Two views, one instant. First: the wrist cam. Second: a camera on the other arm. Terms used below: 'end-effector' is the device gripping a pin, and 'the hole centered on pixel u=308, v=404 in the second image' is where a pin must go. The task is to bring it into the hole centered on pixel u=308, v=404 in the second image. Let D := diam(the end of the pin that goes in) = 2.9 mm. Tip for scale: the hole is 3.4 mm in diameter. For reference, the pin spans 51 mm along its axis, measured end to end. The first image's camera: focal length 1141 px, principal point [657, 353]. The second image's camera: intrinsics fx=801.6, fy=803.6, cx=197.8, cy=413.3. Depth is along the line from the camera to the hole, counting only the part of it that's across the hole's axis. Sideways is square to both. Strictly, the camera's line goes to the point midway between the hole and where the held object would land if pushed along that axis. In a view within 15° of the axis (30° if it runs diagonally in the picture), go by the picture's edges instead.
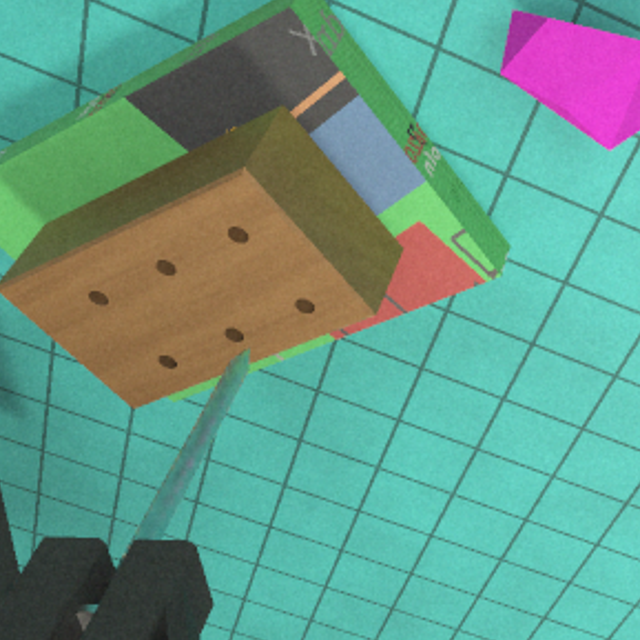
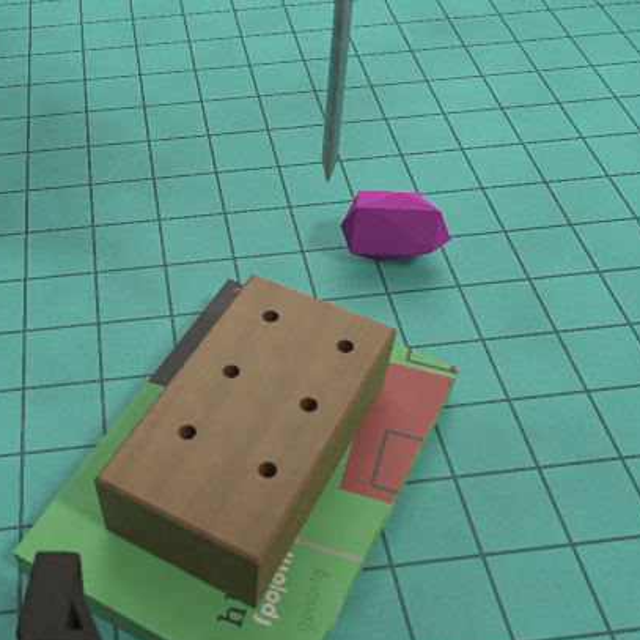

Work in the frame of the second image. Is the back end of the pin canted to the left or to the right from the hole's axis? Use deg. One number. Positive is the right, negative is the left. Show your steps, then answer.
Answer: Tip at [327, 181]
20 mm back along its center line: [337, 69]
If it were straight, that would be at [340, 78]
The difference has a component of 4.1 px to the left
At about 6.24 px/mm, that's 4.1 / 6.24 = 0.7 mm
Its back end leans asin(0.7 / 20) = 2° that way, so its tip points to the right
=> -2

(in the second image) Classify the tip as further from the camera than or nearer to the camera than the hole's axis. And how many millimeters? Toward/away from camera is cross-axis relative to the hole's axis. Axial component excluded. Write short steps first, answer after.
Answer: The second image: tip at [327, 181], hole at [308, 404]
The first image: tip at [248, 348], hole at [234, 334]
Let g be the gap along the axis, d the offset away from the second image's camera, and s the offset to the right in the second image
s ≈ -1.8 mm
In the second image it looks 40.2 mm out along the axis: 0.61 g + 0.79 d + 0.01 s = 40.2
In the first image it looks 0.9 mm out along the axis: 0.76 g - 0.65 d + 0.09 s = 0.9
Solving: g = 27.1 mm, d = 30.0 mm
=> 30.0 mm further

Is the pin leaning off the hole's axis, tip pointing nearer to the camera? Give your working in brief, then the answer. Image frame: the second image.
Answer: Tip at [327, 181]
20 mm back along its center line: [337, 69]
If it were straight, that would be at [340, 78]
The difference has a component of 10.2 px further from the camera
At about 3.43 px/mm, that's 10.2 / 3.43 = 3.0 mm
Its back end leans asin(3.0 / 20) = 9° that way, so its tip points nearer to the camera
=> Yes
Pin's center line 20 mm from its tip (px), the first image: [199, 440]
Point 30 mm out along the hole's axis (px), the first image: [163, 465]
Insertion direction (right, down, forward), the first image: [0.10, -0.69, 0.72]
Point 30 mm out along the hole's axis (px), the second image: [324, 287]
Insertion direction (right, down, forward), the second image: [0.03, 0.60, 0.80]
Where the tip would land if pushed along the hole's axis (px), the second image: [314, 289]
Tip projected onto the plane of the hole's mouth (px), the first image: [308, 232]
